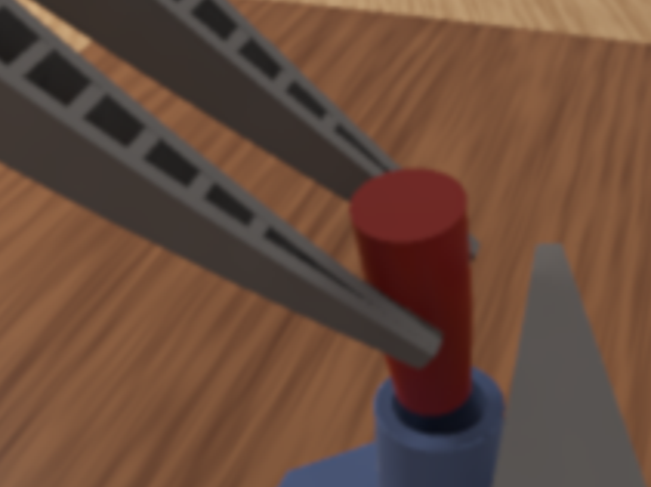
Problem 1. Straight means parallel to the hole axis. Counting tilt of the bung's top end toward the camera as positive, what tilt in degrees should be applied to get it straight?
-5°
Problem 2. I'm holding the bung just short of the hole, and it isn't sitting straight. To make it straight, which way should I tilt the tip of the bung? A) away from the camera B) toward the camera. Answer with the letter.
B
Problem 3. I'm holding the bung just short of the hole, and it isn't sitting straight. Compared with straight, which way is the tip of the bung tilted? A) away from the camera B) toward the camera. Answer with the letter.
A
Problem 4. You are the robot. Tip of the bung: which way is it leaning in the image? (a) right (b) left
a
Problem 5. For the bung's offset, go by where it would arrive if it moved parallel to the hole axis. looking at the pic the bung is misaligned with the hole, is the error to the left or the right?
to the left
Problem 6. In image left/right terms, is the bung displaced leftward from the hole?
Yes
